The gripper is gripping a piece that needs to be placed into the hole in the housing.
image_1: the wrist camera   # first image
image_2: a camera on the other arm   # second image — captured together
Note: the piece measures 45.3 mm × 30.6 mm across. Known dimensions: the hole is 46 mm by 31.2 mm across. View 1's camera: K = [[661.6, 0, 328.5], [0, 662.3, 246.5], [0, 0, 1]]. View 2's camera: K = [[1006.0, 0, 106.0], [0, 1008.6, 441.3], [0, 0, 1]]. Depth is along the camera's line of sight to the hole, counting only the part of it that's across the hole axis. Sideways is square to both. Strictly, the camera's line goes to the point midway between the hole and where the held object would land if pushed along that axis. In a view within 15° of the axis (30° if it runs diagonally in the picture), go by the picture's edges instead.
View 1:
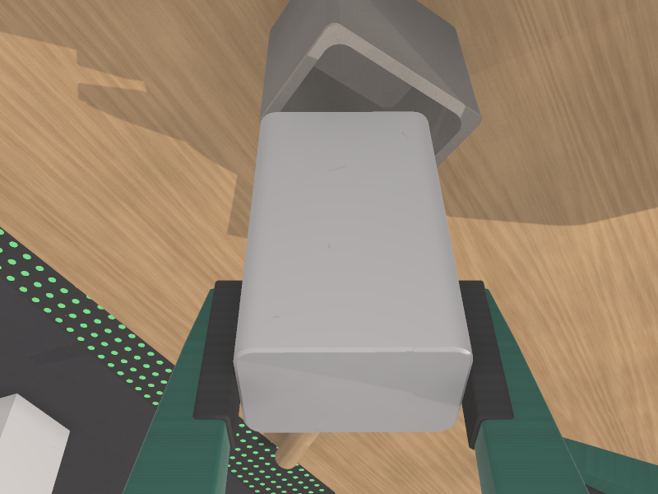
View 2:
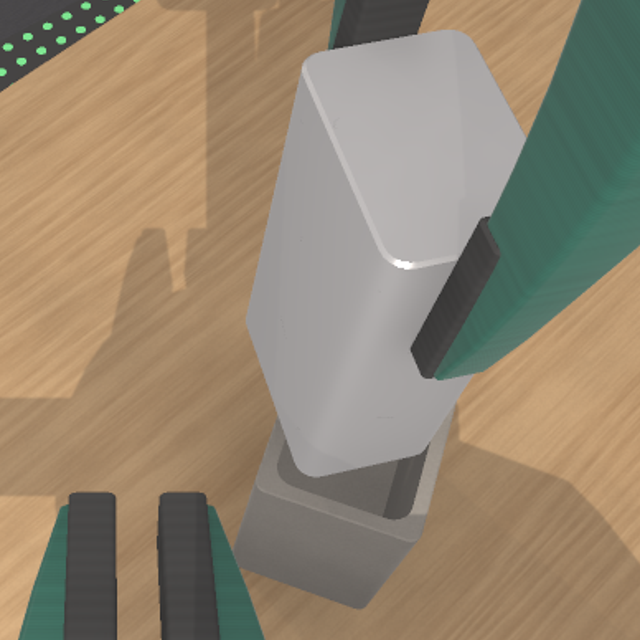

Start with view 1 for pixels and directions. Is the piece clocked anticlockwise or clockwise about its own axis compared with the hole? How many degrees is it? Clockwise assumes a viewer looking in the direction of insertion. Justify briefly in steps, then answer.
Across its tip, its midline runs from (265, 156) to (421, 156)
Matched to the hole, that would run from (276, 119) to (404, 189)
So it's rolled about 34° anticlockwise
Final answer: 34° anticlockwise
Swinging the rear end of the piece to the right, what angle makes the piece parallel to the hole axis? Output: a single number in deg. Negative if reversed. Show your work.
Tip at (343, 156)
50 mm back along its center line: (348, 291)
If it were straight, that would be at (348, 291)
The difference has a component of 0.0 px to the left
At about 4.37 px/mm, that's 0.0 / 4.37 = 0.0 mm
Its rear end leans asin(0.0 / 50) = 0° that way
Final answer: 0
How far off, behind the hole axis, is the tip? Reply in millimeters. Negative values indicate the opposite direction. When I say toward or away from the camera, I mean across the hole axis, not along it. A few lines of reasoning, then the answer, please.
View 1: tip at (343, 156), hole at (370, 122)
View 2: tip at (333, 379), hole at (365, 416)
Let g be the gap along the axis, d the offset away from view 1's camera, and s the offset to the right in view 1
s ≈ -8.1 mm
In view 1 it looks 8.8 mm out along the axis: 0.57 g + 0.82 d + 0.03 s = 8.8
In view 2 it looks 4.6 mm out along the axis: 0.51 g - 0.63 d - 0.59 s = 4.6
Solving: g = 7.1 mm, d = 6.1 mm
Final answer: 6.1
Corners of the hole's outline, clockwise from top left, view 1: (334, 37), (468, 121), (399, 191), (272, 122)
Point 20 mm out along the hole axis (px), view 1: (374, 166)
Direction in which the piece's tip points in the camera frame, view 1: [-0.01, -0.71, 0.70]
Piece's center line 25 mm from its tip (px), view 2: (357, 319)
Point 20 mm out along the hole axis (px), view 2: (386, 373)
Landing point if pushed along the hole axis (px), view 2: (327, 394)
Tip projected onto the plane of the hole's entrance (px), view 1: (343, 141)
